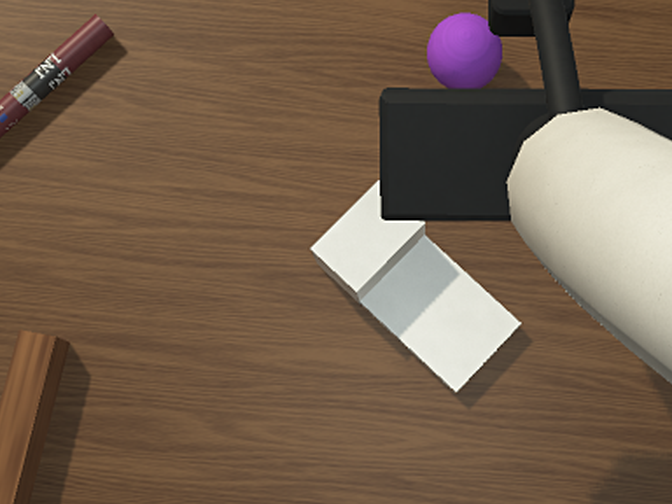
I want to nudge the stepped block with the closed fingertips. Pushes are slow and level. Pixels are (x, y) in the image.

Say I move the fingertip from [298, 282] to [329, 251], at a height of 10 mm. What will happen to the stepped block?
It slides, and turns clockwise by about 10° (seen from above).
